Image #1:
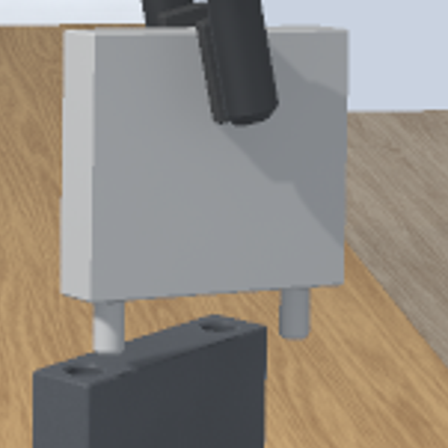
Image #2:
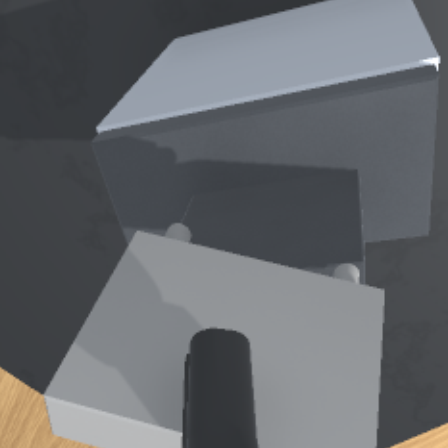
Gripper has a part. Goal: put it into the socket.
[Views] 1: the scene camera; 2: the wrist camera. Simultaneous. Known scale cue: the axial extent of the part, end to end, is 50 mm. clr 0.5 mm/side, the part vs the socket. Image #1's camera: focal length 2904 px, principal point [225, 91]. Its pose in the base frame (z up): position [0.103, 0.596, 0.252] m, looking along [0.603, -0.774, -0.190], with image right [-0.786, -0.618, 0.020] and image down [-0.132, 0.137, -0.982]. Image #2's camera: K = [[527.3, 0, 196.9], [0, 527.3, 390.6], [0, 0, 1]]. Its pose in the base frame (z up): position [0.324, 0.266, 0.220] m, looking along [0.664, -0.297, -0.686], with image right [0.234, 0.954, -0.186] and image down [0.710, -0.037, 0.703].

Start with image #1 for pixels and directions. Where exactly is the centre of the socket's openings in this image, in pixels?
[153, 347]
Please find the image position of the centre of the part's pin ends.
[203, 345]
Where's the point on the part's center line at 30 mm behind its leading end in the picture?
[206, 156]
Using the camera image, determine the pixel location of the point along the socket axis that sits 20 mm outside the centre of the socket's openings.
[155, 227]
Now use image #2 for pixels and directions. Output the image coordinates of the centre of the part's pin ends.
[262, 251]
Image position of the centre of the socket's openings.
[257, 296]
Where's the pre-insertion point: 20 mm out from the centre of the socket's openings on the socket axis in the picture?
[246, 355]
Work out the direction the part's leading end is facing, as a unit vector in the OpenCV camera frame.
[0.25, -0.75, 0.61]
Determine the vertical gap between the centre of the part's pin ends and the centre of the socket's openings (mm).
4 mm
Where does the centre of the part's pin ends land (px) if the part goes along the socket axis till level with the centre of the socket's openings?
[264, 242]
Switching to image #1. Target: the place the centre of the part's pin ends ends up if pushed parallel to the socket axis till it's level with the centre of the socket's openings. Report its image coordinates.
[202, 367]
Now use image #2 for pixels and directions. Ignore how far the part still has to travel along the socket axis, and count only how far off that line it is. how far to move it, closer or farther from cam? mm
farther, 13 mm
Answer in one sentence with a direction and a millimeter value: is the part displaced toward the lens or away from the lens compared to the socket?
It is displaced 13 mm toward the lens.
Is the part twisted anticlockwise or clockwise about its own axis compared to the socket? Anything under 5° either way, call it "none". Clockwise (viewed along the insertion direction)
clockwise
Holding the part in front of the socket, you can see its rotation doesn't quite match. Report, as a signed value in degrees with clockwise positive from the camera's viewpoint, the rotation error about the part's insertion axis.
+20 degrees
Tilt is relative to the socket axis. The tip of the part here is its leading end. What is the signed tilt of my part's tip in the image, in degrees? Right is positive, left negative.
4°
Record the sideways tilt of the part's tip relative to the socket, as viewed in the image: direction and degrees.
Right, 4°
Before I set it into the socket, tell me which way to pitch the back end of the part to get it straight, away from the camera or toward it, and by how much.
Toward the camera by 5°
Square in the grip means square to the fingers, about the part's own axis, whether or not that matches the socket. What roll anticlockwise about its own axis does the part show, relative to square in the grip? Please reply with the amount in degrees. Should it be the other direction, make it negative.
3
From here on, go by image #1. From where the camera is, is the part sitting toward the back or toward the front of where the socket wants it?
front
